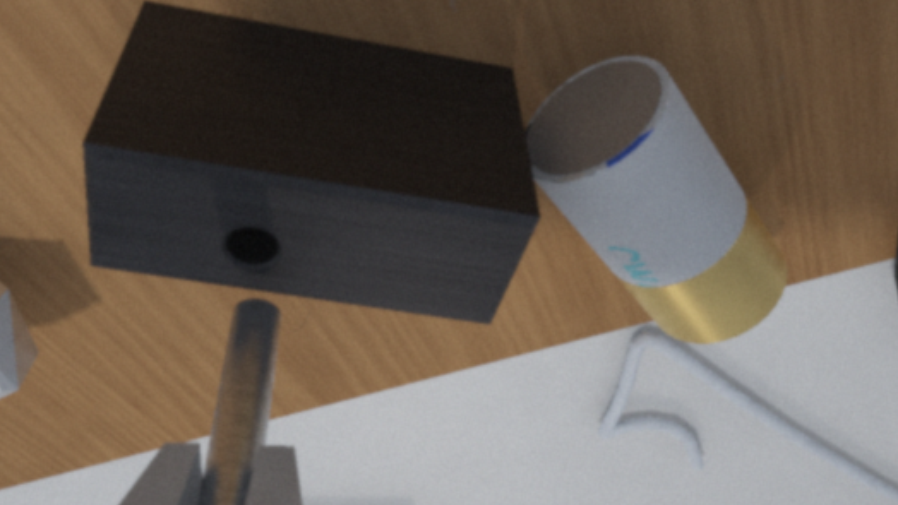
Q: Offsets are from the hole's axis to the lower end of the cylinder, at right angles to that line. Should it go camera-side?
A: Yes.
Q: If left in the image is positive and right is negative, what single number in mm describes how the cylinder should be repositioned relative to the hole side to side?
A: +2 mm
